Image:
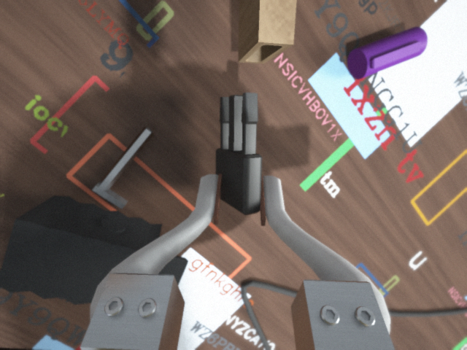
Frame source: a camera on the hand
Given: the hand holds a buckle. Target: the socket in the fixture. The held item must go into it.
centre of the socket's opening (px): (261, 54)
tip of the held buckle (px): (237, 95)
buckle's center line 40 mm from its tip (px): (236, 194)
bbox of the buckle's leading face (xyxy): [219, 92, 258, 97]
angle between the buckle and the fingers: 59°
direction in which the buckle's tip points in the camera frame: [0.01, -0.98, -0.22]
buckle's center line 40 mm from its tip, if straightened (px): (235, 193)
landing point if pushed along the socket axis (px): (237, 57)
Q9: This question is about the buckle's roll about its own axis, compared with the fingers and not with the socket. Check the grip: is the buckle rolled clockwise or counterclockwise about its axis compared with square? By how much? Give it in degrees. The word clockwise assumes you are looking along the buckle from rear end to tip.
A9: clockwise, 31°
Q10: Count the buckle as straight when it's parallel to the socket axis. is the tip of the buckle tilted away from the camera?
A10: yes
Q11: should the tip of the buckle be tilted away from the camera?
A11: no
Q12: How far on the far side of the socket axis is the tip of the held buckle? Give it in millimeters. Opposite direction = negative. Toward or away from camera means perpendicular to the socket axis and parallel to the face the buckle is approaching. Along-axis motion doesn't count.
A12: +5
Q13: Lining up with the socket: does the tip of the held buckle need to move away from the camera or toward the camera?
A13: toward
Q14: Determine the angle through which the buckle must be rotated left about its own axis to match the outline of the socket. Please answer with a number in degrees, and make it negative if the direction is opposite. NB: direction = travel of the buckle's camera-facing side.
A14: +18
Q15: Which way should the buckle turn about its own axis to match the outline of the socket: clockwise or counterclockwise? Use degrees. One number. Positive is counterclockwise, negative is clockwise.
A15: +18
